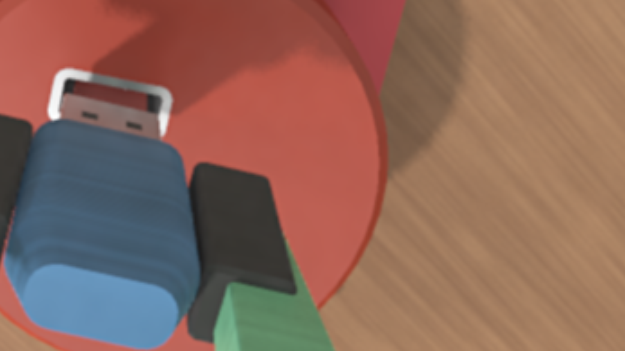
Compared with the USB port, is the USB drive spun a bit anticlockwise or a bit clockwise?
clockwise
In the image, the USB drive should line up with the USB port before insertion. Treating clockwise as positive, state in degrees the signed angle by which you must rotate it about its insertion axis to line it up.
-2°
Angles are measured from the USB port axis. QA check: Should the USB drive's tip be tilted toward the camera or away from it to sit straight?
The tip should be tilted 2° toward the camera.
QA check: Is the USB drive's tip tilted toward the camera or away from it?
The tip is tilted 2° away from the camera.
